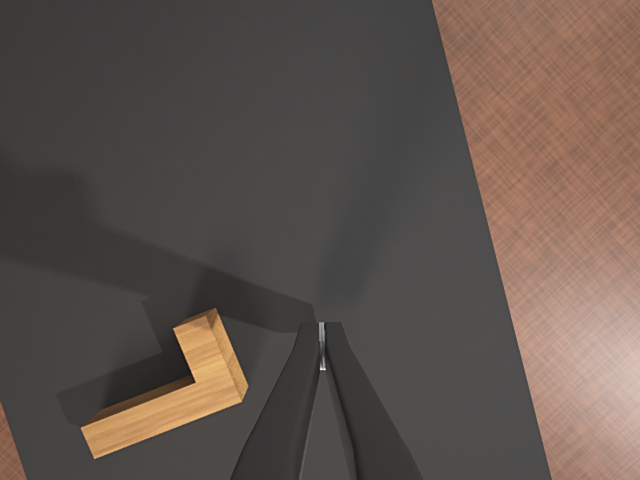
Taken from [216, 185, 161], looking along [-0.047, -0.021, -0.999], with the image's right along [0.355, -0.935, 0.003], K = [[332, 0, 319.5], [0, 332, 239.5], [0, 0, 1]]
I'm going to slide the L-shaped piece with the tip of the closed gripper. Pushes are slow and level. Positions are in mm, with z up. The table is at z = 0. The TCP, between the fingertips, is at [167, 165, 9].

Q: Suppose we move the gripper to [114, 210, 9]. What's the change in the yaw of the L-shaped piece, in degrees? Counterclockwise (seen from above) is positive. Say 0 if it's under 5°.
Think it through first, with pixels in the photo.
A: The push goes from [321, 335] to [192, 405].
In the photo, it goes mostly left.
The center of mass is at [178, 389].
The push's line passes below the center of mass.
Pushing left, below the center of mass, turns it clockwise.
Answer: -23
